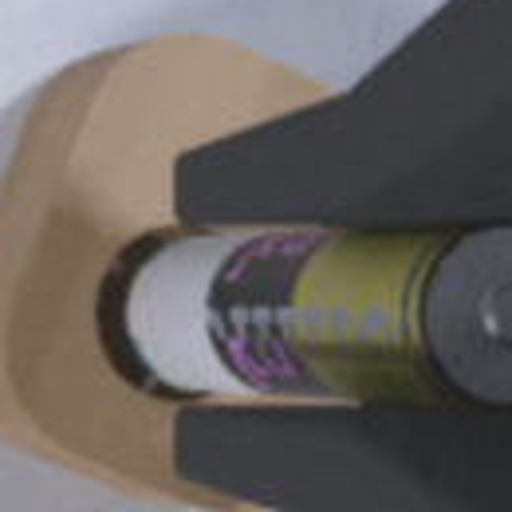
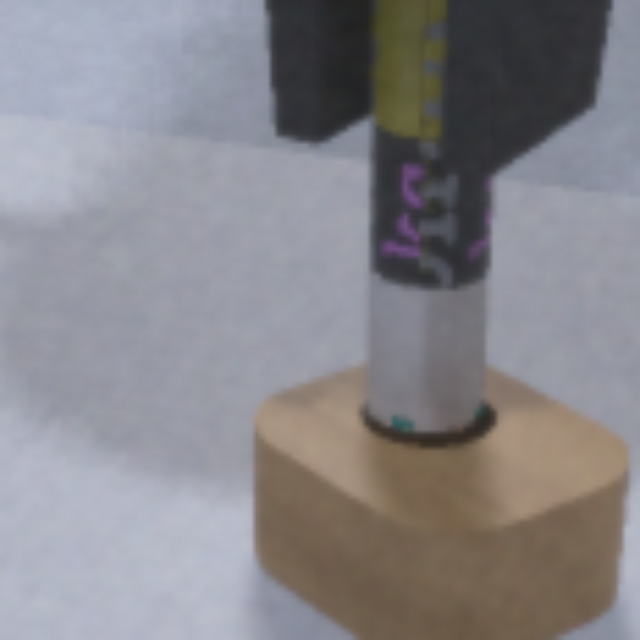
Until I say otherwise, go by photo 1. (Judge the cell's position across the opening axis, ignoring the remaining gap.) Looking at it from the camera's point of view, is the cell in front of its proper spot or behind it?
behind
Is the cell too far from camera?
Yes
